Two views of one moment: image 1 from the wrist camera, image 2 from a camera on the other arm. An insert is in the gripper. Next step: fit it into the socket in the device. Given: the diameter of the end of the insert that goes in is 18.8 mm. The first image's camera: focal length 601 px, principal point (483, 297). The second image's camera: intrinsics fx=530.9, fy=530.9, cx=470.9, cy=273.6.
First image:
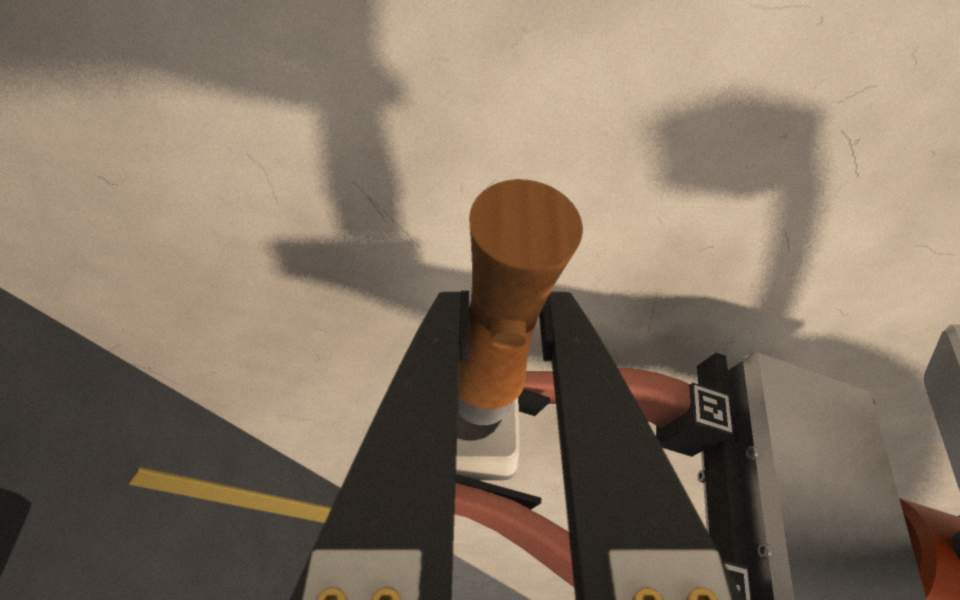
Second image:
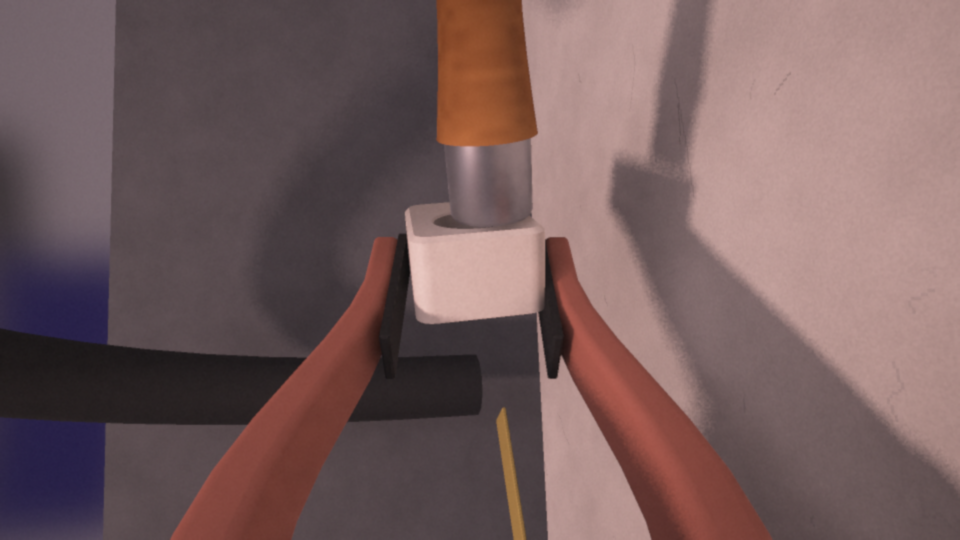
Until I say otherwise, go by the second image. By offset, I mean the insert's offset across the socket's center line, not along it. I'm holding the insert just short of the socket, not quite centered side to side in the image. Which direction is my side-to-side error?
Rightward.

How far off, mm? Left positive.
-4.1 mm

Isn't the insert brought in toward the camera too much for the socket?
Yes

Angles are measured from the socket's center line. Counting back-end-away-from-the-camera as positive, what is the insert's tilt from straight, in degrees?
-6 degrees

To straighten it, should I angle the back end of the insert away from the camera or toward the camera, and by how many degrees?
Away from the camera, 6 degrees
